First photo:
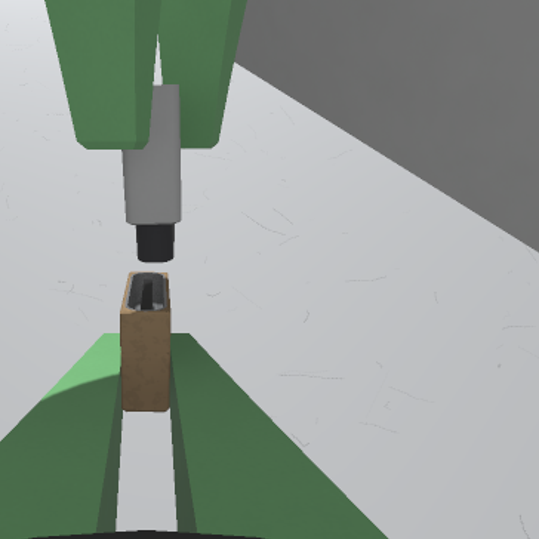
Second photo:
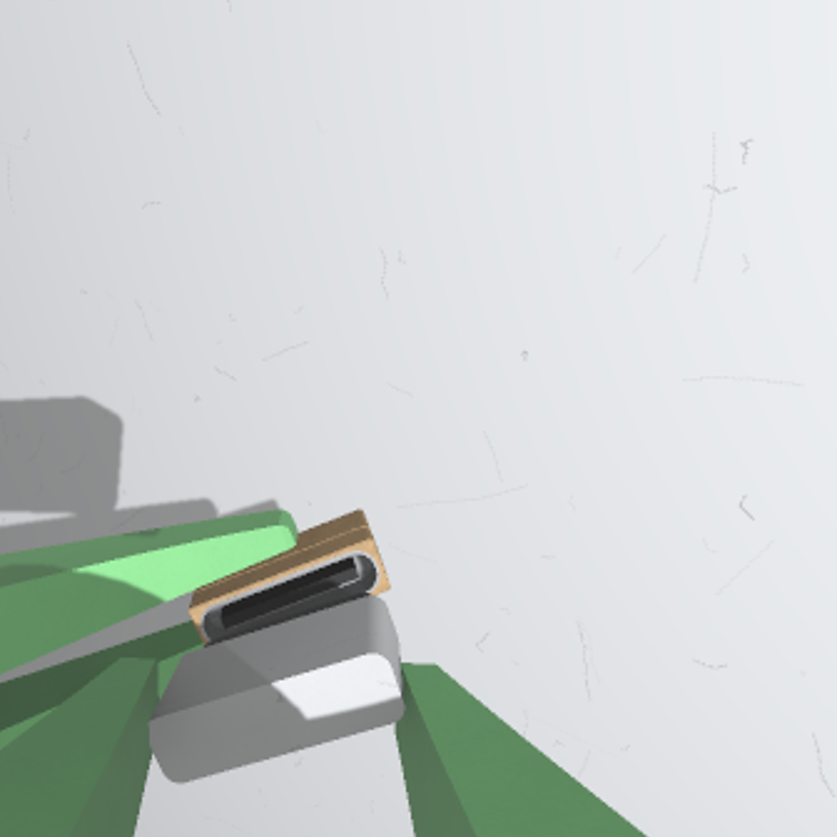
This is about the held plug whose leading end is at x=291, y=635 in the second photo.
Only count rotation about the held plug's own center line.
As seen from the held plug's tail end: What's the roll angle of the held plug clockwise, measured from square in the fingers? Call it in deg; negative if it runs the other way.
-21

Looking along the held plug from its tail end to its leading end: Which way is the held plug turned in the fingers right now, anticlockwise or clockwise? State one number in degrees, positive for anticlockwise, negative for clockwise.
+21
